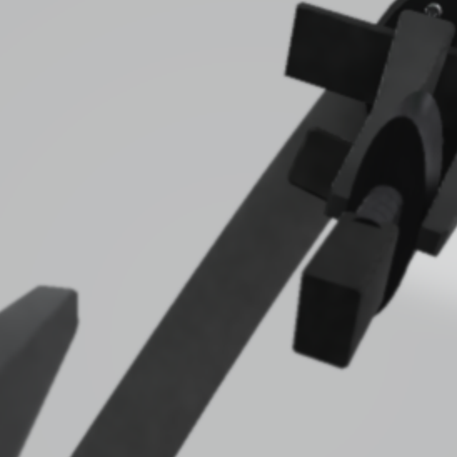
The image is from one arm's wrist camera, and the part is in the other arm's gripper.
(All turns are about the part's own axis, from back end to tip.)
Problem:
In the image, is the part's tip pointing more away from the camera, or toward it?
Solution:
toward
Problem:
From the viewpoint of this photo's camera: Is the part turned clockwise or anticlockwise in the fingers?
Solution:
anticlockwise
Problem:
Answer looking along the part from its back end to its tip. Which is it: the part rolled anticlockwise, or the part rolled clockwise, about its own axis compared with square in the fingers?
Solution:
clockwise
